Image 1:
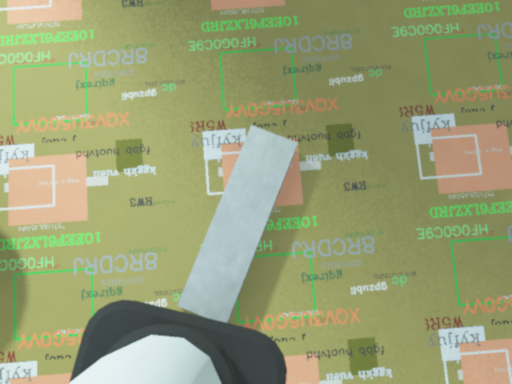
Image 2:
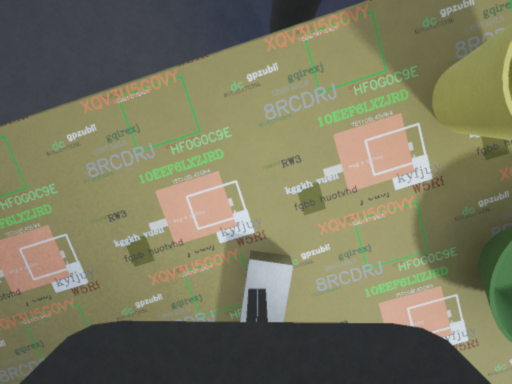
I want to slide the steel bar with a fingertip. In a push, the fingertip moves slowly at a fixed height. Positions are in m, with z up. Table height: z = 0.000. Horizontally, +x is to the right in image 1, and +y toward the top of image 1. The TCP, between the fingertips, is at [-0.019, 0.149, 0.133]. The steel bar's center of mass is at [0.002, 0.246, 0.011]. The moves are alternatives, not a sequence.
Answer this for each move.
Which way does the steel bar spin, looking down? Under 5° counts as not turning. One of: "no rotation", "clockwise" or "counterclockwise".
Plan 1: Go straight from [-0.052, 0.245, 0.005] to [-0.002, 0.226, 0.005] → counterclockwise
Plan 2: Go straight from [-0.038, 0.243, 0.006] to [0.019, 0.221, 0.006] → counterclockwise
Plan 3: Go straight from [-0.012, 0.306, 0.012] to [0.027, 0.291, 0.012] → clockwise
